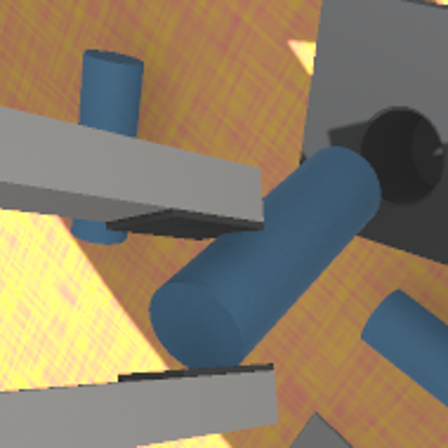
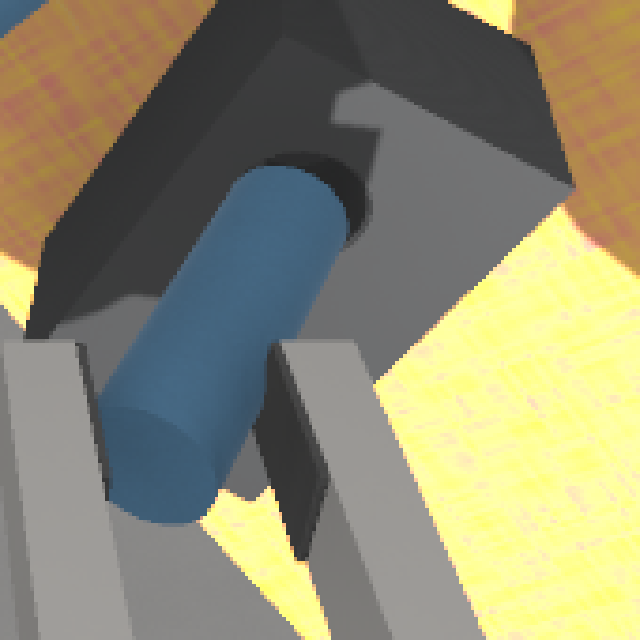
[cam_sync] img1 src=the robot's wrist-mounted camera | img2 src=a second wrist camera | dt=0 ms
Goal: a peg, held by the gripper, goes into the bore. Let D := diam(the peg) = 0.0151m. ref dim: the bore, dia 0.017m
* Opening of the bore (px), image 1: (399, 158)
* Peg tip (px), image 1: (341, 187)
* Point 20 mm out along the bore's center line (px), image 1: (344, 168)
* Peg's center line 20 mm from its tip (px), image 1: (289, 238)
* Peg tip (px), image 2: (286, 217)
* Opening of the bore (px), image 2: (300, 207)
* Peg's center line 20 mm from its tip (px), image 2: (234, 308)
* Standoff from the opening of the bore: 11.5 mm
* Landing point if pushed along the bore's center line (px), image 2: (285, 166)
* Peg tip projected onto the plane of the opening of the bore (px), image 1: (372, 180)
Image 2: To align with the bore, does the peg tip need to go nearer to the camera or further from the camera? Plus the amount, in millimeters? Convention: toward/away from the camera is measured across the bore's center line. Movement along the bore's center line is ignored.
Further, 6.8 mm
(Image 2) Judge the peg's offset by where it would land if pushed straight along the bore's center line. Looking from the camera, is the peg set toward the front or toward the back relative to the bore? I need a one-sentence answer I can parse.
It is set toward the front.
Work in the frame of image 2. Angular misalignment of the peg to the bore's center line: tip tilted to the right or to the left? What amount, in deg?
Right, 17 degrees
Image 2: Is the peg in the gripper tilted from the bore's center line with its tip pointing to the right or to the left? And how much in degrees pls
Right, 17 degrees
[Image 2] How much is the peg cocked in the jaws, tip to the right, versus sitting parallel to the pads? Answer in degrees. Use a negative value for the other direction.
+31
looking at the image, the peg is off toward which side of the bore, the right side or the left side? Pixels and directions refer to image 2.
the left side
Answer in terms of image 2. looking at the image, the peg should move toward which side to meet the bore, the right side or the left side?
the right side
